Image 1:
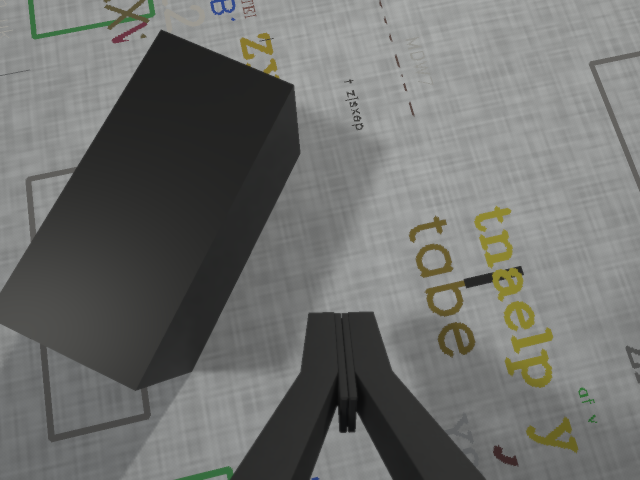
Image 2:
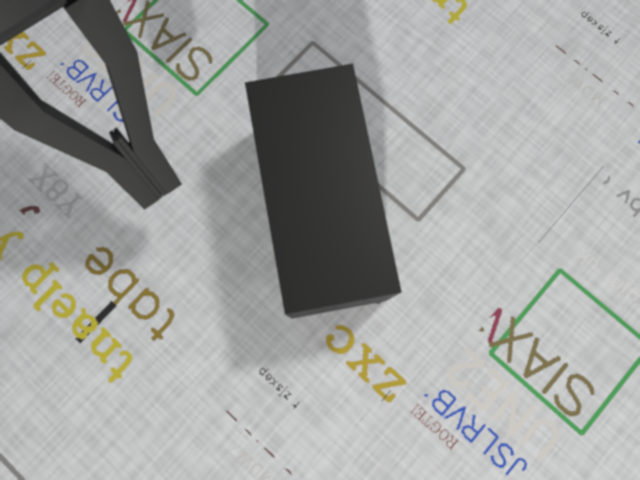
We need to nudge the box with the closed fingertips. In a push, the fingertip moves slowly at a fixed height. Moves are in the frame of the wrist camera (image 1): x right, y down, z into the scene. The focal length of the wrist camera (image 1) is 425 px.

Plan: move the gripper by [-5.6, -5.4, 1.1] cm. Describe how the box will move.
It slides, and turns counterclockwise by about 20° (seen from above).

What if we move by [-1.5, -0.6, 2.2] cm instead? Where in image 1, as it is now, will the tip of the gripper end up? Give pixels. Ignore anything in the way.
[299, 301]

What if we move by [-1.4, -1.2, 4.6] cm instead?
[303, 280]
